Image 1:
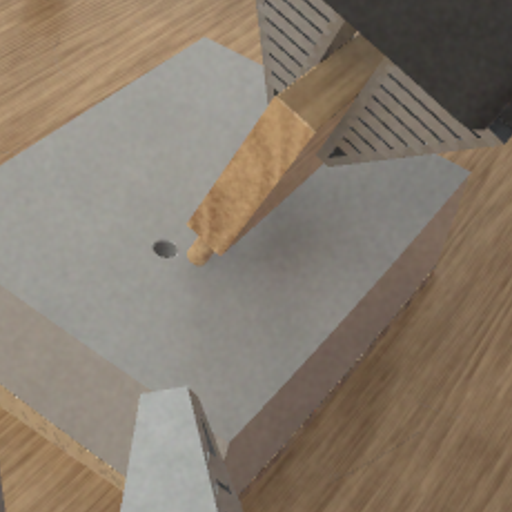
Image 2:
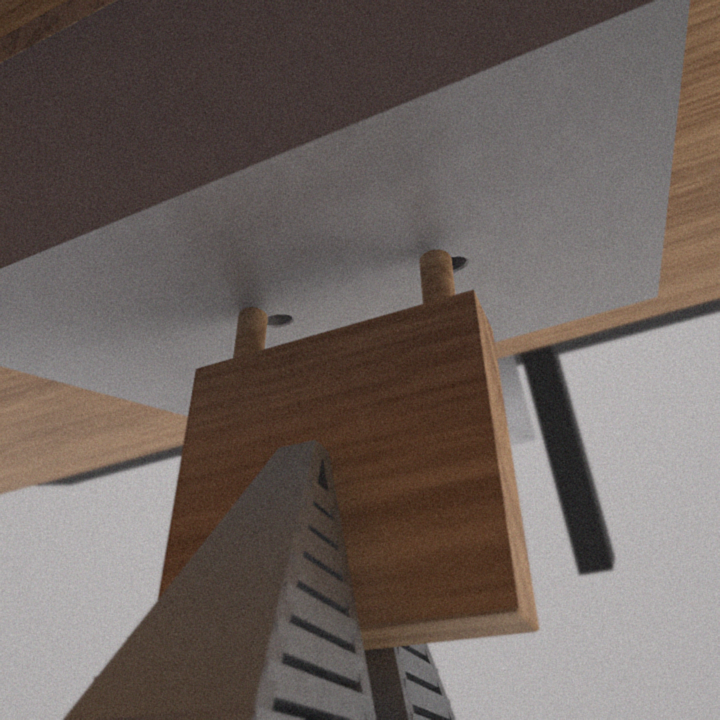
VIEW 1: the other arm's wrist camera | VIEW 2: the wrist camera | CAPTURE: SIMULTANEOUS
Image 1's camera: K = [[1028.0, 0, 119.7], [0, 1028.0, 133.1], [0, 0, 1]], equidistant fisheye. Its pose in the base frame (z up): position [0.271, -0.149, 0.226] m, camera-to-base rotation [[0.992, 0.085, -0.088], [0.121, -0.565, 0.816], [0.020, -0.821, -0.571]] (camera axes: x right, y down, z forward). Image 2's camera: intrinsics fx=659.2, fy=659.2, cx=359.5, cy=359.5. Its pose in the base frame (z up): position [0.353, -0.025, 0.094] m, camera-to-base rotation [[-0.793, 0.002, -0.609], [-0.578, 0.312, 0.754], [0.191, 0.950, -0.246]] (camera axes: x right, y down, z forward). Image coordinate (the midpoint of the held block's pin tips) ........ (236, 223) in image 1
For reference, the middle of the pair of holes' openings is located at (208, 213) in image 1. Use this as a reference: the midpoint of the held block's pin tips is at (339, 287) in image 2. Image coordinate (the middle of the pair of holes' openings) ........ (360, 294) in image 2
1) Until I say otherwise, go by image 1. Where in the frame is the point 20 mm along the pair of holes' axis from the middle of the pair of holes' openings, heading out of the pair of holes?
(218, 156)

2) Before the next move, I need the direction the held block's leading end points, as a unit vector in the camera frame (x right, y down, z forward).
[-0.34, 0.62, 0.71]

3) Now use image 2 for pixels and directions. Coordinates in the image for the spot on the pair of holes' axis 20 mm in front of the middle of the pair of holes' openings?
(377, 389)

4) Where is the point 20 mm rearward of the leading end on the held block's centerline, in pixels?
(338, 375)

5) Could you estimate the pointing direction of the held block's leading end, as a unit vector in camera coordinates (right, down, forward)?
[-0.01, -0.82, 0.58]

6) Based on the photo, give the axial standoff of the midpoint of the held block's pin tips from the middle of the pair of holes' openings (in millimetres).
1.4

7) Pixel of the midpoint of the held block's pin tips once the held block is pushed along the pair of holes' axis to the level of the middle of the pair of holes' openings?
(338, 281)

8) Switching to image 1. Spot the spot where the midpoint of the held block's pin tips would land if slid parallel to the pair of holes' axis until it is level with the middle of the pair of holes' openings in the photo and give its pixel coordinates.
(235, 226)

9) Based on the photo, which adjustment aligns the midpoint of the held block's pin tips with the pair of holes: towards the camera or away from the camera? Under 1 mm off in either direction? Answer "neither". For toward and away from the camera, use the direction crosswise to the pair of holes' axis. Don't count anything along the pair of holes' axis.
Away

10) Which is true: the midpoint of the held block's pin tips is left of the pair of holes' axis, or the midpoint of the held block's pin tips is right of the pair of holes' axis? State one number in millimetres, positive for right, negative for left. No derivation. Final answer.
8.1

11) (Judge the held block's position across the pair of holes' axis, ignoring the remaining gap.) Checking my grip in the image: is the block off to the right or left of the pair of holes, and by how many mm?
Right, 8.1 mm

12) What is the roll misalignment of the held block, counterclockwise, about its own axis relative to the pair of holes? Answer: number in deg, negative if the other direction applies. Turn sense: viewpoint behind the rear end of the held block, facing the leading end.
1

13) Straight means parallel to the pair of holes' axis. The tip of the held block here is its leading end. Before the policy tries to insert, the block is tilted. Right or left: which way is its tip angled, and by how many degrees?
Left, 17 degrees

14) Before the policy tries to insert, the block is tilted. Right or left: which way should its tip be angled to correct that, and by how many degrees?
Right, 17 degrees

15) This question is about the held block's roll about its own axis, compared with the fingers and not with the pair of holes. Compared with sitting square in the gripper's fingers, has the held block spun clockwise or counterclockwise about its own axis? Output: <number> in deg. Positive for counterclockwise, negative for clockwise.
1

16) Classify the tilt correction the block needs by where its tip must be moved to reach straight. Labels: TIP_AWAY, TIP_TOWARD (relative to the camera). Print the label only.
TIP_TOWARD

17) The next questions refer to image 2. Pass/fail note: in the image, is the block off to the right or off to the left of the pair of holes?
Off to the left

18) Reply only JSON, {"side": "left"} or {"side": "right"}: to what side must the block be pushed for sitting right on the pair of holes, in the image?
{"side": "right"}
